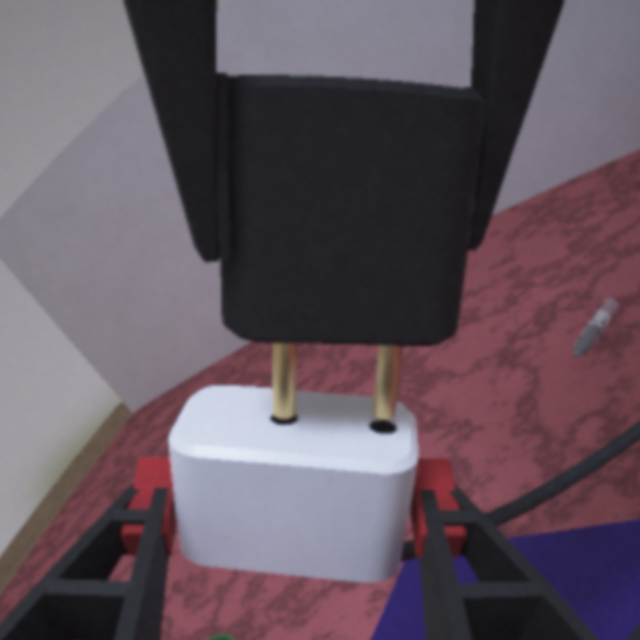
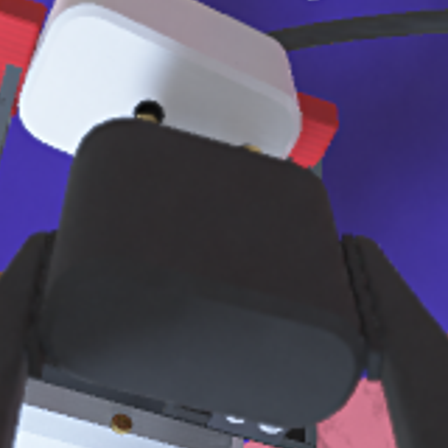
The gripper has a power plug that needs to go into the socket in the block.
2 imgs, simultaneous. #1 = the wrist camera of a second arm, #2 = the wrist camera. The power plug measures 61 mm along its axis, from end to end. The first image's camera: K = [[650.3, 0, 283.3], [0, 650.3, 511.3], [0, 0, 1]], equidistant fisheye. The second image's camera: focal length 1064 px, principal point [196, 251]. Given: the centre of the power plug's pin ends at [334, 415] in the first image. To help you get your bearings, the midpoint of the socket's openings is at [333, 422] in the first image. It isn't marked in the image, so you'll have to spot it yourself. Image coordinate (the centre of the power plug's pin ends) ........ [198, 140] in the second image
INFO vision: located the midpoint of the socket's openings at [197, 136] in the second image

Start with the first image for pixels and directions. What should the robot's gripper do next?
Turn the power plug 9° clockwise, as seen from its tail end. Then slide it straight in.
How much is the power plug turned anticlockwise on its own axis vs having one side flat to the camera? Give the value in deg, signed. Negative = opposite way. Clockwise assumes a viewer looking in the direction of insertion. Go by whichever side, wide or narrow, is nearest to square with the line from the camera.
+7
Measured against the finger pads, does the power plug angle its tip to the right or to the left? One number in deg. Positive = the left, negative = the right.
0
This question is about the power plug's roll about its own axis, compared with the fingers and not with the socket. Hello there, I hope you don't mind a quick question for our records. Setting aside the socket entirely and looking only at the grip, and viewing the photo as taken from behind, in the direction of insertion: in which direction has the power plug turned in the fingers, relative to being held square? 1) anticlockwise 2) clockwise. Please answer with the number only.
2
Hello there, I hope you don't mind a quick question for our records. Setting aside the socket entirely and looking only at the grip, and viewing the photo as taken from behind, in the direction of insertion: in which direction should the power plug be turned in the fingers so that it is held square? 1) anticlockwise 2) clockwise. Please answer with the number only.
1
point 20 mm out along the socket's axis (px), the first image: [339, 325]
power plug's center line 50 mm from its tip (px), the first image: [349, 146]
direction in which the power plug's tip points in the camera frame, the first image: [-0.02, 0.79, 0.62]
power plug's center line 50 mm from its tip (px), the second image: [203, 303]
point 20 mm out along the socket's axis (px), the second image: [199, 191]
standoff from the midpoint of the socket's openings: 1.6 mm
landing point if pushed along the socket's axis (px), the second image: [198, 136]
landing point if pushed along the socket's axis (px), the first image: [333, 422]
